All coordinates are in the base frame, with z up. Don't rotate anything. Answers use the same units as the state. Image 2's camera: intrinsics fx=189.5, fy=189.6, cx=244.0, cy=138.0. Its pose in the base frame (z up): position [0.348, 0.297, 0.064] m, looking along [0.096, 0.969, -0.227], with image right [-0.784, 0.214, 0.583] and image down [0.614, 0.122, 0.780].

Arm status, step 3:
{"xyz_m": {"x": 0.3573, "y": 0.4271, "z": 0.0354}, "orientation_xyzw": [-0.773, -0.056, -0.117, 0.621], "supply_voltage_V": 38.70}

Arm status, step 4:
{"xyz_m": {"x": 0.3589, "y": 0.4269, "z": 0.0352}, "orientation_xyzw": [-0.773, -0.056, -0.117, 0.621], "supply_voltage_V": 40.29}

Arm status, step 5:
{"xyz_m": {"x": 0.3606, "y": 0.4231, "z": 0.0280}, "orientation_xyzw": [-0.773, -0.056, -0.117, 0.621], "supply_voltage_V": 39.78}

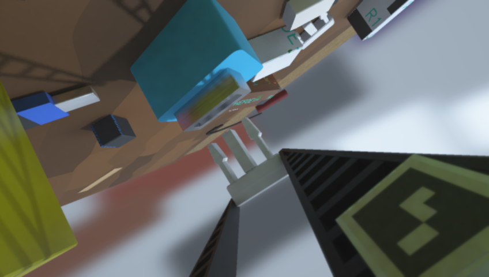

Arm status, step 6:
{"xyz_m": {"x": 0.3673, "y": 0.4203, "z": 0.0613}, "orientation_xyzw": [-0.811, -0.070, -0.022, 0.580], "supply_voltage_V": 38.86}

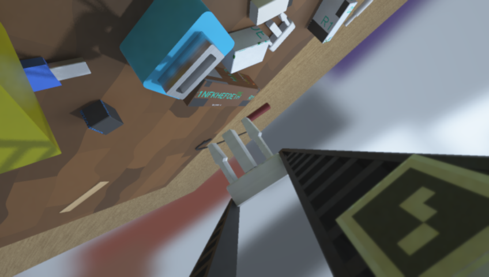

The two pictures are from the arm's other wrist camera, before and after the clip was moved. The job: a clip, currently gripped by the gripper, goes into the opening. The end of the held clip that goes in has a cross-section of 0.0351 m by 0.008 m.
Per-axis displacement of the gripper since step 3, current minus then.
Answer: {"x": 0.0100, "y": -0.0068, "z": 0.0259}
